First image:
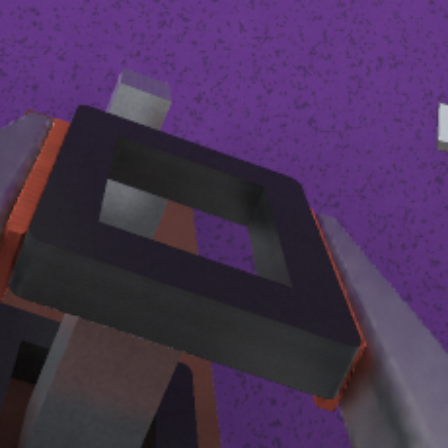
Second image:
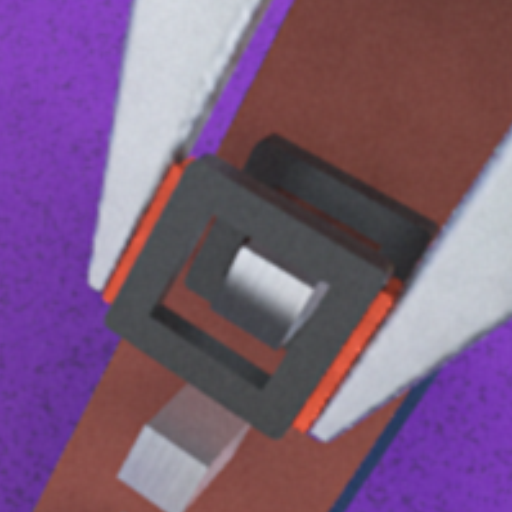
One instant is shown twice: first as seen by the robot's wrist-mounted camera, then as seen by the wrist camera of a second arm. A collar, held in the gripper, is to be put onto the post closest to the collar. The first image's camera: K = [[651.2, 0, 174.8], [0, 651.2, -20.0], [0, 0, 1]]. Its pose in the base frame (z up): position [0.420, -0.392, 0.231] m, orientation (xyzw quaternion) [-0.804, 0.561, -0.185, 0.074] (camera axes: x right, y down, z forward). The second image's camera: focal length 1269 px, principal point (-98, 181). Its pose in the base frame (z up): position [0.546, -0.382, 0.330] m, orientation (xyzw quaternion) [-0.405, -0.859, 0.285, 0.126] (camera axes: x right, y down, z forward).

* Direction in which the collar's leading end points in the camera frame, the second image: [0.53, -0.23, 0.81]
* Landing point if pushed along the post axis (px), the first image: (149, 307)
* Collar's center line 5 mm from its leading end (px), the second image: (238, 298)
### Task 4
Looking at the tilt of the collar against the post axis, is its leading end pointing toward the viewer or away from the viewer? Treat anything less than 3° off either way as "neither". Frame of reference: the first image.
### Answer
neither
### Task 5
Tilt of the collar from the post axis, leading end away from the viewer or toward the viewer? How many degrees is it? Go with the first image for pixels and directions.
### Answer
Away, 2°
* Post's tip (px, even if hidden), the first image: (140, 281)
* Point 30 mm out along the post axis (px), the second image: (196, 358)
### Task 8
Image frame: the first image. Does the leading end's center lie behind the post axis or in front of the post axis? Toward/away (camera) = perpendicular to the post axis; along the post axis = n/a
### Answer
In front
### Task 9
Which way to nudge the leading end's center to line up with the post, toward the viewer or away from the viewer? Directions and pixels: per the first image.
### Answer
Away
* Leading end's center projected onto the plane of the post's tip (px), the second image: (265, 273)
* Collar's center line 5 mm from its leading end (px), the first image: (188, 213)
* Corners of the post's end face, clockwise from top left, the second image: (242, 247), (313, 289), (276, 351), (208, 308)
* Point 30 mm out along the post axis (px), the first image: (223, 84)
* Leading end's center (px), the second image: (247, 289)
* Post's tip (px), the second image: (259, 299)
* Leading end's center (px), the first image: (174, 247)
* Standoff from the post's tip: 9.0 mm
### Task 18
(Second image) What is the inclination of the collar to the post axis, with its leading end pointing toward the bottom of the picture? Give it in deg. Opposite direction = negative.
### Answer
1
